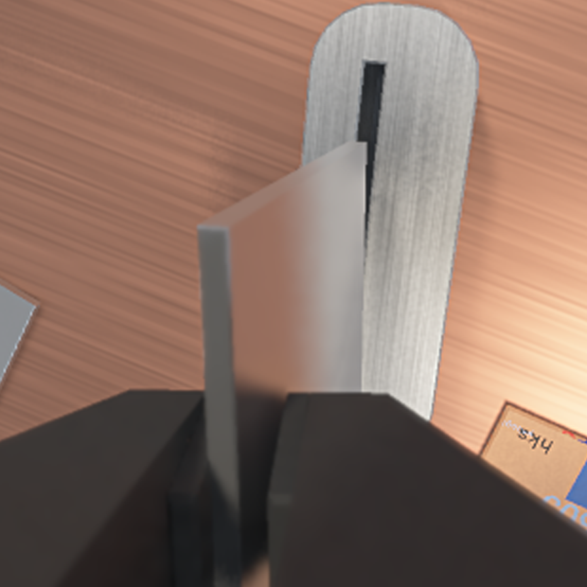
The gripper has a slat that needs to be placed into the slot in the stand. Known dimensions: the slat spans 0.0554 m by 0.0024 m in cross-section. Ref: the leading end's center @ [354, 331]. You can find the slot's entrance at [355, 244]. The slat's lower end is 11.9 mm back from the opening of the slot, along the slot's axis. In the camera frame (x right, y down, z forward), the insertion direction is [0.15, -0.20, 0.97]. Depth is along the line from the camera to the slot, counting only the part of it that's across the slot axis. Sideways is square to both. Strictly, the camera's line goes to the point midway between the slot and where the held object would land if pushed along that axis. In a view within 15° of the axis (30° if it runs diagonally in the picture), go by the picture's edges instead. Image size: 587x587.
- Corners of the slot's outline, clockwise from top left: [364, 62], [384, 64], [347, 407], [328, 404]
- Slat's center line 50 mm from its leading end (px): [226, 563]
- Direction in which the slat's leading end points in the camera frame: [0.21, -0.27, 0.94]
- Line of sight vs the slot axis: 14°
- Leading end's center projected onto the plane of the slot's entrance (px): [365, 309]
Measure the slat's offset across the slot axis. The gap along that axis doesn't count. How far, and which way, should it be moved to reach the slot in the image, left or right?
6.5 mm left
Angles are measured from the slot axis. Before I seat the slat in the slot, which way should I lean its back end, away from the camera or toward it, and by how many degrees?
Toward the camera, by 5 degrees.
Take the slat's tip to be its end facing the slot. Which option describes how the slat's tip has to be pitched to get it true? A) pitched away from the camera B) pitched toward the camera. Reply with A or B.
A
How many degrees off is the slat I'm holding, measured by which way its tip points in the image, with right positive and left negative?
2°
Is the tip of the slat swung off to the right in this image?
Yes.
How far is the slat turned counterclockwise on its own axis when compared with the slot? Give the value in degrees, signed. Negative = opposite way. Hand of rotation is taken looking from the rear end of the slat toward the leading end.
4
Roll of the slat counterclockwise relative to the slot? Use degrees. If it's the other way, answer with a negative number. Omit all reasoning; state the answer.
4
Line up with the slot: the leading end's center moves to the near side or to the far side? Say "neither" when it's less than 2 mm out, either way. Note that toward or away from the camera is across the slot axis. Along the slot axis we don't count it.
Near side
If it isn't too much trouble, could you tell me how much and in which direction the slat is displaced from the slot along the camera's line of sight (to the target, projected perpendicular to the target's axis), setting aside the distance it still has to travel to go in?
8.7 mm away from the camera
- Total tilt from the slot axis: 6°
